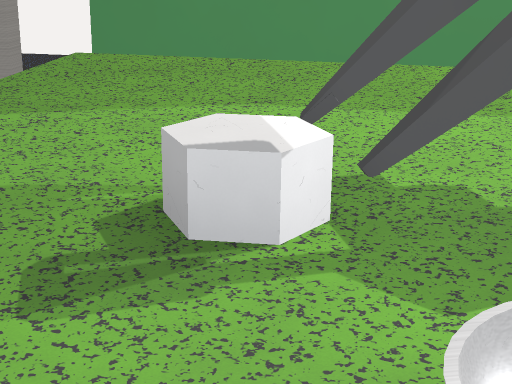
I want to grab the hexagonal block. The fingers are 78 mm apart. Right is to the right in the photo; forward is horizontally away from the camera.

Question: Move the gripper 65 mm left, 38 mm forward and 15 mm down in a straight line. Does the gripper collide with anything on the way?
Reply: Yes.
